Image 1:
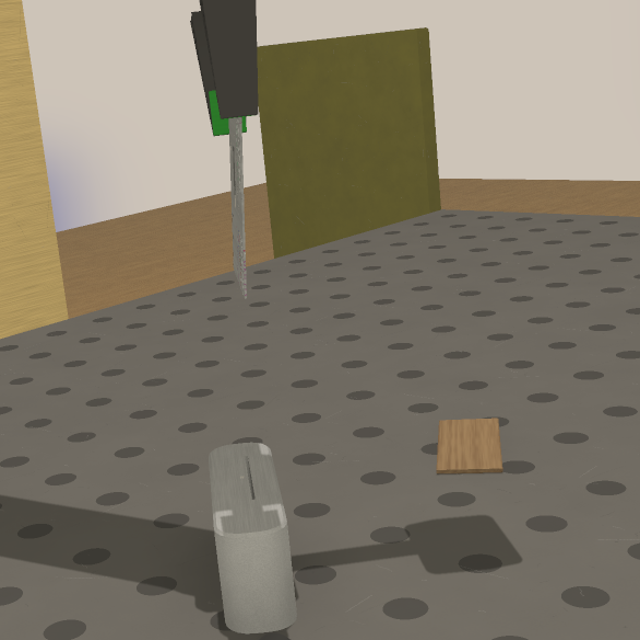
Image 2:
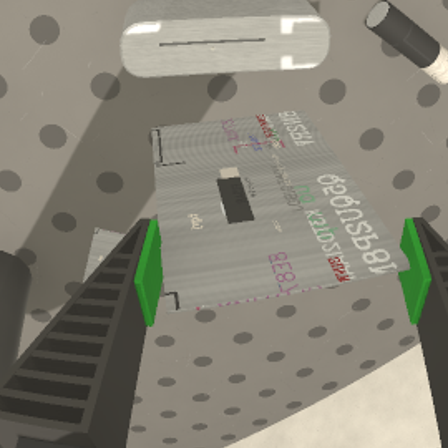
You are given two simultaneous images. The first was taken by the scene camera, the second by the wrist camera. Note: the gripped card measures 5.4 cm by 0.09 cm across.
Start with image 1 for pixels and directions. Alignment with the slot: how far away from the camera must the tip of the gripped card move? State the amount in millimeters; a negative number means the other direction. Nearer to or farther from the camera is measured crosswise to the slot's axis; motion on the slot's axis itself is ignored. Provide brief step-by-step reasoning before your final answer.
Image 1: leading end at (239, 283), slot at (249, 476)
Image 2: leading end at (229, 119), slot at (212, 41)
Let g be the gap along the axis, d the offset away from image 1's camera, and s the offset to the right in image 1
s ≈ 5.2 mm
In image 1 it looks 84.5 mm out along the axis: 0.93 g + 0.36 d = 84.5
In image 2 it looks -0.8 mm across the axis (right is positive): -0.97 d + 0.23 s = -0.8
Solving: g = 90.1 mm, d = 2.1 mm
So: -2.1
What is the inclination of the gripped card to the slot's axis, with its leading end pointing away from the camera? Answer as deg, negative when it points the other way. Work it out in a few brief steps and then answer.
If it were straight, the gripped card would be seen about 78° from end-on
It's seen about 76° from end-on
Its rear end leans 78 - 76 = 2° towards the camera, so its leading end points away from the camera
So: 2
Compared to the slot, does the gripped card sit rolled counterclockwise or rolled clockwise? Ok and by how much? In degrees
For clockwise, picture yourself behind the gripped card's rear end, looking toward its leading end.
counterclockwise, 2°
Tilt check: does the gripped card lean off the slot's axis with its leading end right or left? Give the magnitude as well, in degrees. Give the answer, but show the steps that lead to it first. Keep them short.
Leading end at (239, 283)
50 mm back along its center line: (236, 170)
If it were straight, that would be at (227, 170)
The difference has a component of 9.0 px right
At about 2.32 px/mm, that's 9.0 / 2.32 = 3.9 mm
Its rear end leans asin(3.9 / 50) = 4° that way, so its leading end points left
So: left, 4°
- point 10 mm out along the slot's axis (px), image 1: (247, 456)
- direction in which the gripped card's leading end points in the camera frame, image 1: [0.05, 0.96, 0.27]
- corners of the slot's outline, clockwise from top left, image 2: (160, 43), (264, 38), (263, 41), (160, 46)
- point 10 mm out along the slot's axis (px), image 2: (214, 49)
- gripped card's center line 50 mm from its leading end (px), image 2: (259, 199)
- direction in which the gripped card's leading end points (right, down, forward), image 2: [-0.22, -0.44, 0.87]
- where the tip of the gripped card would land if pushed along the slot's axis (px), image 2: (208, 32)
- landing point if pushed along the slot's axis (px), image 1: (260, 473)
